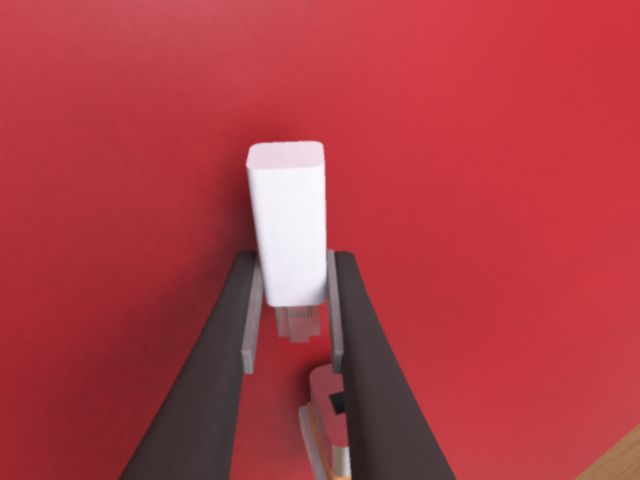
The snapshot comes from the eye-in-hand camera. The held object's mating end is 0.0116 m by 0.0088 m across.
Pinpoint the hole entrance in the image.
[349, 400]
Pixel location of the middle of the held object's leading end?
[299, 327]
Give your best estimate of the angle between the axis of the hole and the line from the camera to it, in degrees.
33°
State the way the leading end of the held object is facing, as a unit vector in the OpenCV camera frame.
[0.03, 0.79, 0.61]
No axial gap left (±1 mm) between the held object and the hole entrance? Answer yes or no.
no
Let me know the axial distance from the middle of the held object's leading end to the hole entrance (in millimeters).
43.1 mm
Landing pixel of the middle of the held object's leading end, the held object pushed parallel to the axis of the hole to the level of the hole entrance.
[306, 412]
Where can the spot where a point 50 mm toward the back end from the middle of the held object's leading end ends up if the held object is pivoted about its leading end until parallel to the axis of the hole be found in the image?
[285, 168]
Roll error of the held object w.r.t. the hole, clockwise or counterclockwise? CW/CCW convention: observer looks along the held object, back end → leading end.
clockwise
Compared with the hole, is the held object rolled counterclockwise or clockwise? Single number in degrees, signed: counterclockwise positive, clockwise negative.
-15
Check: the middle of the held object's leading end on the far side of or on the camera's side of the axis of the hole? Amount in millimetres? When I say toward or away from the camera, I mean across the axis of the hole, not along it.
camera's side, 4.3 mm
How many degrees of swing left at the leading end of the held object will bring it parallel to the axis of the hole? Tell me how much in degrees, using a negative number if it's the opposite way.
0
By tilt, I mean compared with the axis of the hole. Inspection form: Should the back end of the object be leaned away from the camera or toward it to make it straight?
The back end should be leaned 2° away from the camera.
